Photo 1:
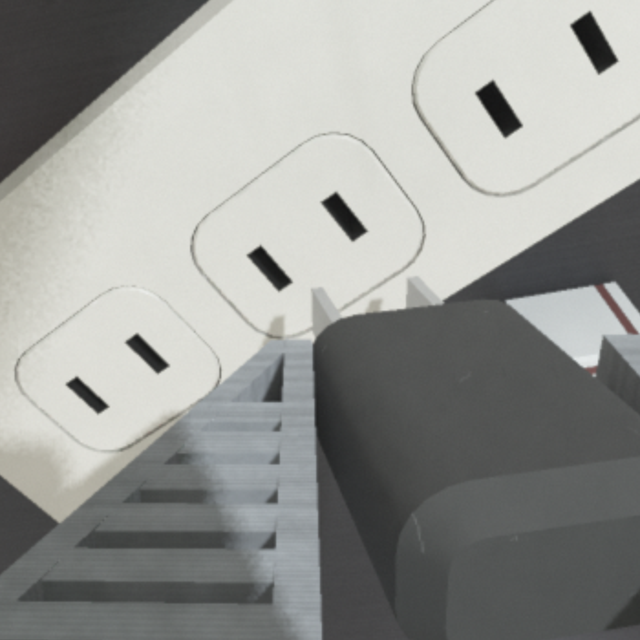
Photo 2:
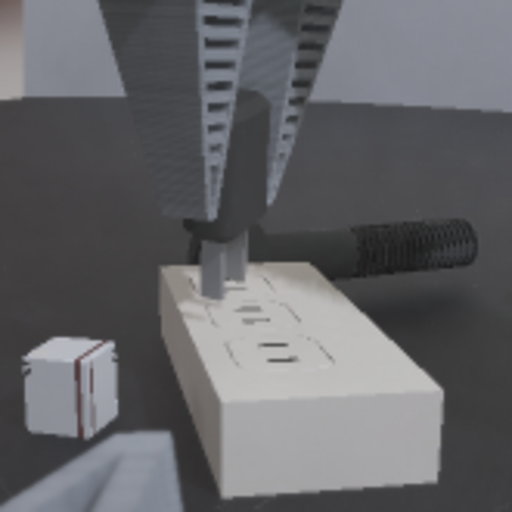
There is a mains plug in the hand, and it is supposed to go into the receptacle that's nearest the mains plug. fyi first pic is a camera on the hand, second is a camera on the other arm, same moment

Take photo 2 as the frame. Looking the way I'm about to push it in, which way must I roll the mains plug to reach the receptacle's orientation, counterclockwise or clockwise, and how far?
Counterclockwise, 36°.
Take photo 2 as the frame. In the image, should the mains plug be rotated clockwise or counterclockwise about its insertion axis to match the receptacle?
counterclockwise
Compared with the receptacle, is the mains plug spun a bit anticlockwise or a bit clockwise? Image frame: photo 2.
clockwise
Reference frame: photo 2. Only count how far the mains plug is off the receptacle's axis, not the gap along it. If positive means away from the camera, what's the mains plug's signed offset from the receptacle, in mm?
-4.2 mm
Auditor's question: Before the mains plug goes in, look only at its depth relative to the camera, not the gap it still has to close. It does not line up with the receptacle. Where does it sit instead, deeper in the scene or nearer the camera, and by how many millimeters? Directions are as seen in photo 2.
Nearer the camera, 4.2 mm
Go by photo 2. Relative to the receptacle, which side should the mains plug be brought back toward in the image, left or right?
Right
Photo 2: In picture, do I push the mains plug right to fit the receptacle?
Yes
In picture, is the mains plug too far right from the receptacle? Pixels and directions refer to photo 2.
No
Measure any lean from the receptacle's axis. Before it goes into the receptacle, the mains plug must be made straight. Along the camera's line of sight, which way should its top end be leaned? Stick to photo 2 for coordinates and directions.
Away from the camera
